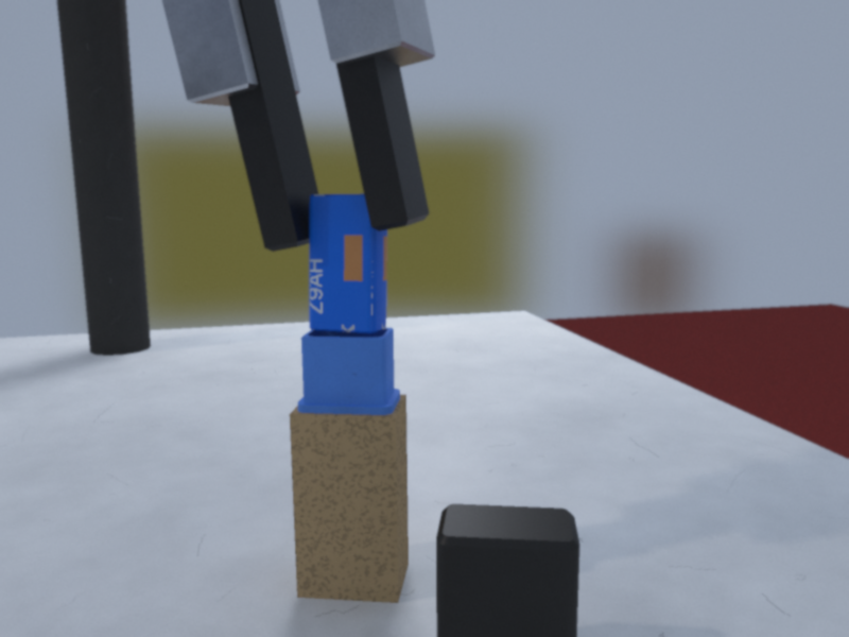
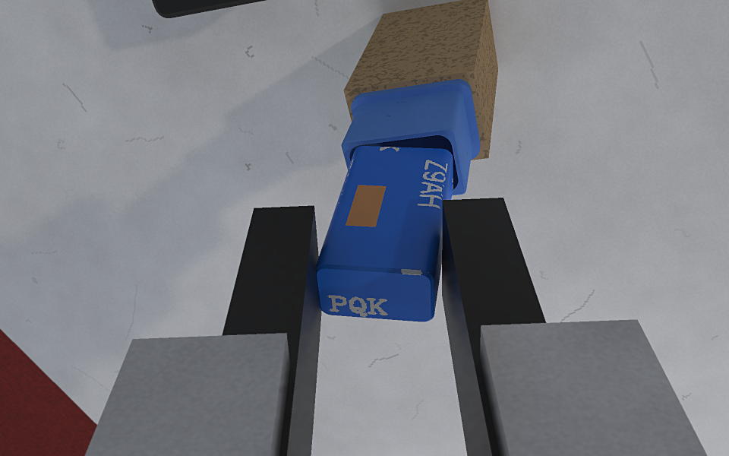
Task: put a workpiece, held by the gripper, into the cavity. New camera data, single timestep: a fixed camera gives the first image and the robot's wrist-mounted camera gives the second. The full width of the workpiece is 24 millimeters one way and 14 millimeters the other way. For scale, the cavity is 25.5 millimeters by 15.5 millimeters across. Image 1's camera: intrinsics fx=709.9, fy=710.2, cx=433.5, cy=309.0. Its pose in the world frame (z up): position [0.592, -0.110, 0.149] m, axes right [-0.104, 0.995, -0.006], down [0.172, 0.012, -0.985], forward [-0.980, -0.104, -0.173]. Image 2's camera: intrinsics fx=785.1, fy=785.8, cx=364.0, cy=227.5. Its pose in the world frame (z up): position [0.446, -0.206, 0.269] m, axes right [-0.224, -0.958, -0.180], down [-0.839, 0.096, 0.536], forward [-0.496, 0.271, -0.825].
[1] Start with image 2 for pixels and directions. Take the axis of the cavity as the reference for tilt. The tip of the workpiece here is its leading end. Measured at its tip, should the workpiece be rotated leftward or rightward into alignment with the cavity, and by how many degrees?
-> Rightward, 1.7°

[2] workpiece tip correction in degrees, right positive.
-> 1.7

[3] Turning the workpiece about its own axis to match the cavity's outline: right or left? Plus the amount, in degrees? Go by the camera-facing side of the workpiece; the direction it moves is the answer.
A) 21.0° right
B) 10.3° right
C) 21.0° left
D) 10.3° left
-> D

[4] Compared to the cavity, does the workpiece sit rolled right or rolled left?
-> right

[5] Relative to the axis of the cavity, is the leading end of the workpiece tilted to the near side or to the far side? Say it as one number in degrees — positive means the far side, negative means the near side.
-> -5.2
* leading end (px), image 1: [348, 329]
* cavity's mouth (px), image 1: [348, 332]
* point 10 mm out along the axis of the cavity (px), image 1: [347, 302]
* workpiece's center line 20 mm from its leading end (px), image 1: [348, 270]
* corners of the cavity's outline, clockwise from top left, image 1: [305, 336], [317, 327], [389, 328], [381, 337]
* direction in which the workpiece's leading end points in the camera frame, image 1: [-0.02, 1.00, 0.08]
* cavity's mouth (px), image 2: [403, 168]
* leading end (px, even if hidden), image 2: [403, 170]
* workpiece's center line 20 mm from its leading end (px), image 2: [392, 219]
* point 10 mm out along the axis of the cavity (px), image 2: [397, 188]
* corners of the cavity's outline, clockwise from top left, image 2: [346, 146], [449, 133], [460, 190], [361, 201]
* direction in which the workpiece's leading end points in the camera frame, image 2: [0.17, -0.61, 0.77]
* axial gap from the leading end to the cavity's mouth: 0.8 mm
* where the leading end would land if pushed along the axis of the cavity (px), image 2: [404, 168]
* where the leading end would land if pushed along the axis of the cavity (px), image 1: [348, 332]
